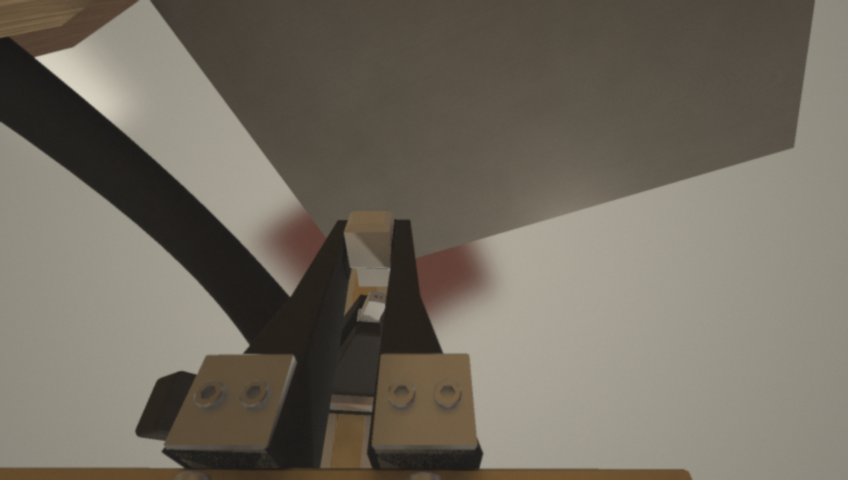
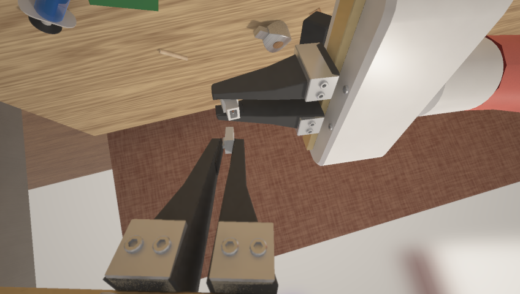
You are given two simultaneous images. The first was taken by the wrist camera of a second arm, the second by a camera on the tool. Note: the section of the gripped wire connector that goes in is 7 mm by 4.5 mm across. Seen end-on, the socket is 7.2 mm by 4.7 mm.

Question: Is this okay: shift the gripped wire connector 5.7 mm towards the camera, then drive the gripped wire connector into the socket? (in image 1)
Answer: No. Tilt the gripped wire connector's rear end 18° right and 16° towards the camera, pivoting on its tip. Turn it 3° counterclockwise, as seen from its rear end. Then make that move, and push it straight in.
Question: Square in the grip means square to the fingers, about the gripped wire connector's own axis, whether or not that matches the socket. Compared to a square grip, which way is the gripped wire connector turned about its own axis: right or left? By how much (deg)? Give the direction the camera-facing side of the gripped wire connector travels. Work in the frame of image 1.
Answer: Left, 1°
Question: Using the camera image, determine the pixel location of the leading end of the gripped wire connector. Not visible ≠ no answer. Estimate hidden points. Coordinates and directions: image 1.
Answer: [378, 296]
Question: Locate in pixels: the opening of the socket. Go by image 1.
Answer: [375, 278]
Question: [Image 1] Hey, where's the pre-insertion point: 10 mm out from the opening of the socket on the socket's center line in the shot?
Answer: [378, 300]
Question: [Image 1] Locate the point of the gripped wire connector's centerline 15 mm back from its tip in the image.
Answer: [368, 317]
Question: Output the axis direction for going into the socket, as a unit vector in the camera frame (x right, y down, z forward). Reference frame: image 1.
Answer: [-0.02, -0.81, -0.58]
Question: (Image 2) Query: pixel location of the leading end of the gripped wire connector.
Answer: [229, 131]
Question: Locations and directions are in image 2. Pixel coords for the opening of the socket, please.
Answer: [233, 114]
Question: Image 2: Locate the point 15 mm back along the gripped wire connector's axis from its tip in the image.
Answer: [229, 145]
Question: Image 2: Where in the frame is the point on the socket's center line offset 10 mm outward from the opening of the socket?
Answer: [237, 125]
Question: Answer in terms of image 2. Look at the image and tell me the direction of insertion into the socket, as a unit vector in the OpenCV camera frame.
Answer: [-0.30, -0.79, 0.54]
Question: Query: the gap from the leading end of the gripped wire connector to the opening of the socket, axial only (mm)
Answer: 13.9 mm
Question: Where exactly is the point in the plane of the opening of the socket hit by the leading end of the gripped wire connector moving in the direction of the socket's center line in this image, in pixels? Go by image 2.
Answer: [224, 115]
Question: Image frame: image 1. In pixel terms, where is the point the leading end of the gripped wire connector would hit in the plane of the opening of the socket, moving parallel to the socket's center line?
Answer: [375, 267]
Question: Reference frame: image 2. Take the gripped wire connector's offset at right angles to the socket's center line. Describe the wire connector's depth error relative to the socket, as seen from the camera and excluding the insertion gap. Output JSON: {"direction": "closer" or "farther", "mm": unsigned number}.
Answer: {"direction": "closer", "mm": 1.6}
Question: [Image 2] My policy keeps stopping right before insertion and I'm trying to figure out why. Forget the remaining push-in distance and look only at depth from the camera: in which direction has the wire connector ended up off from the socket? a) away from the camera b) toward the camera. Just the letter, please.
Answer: b
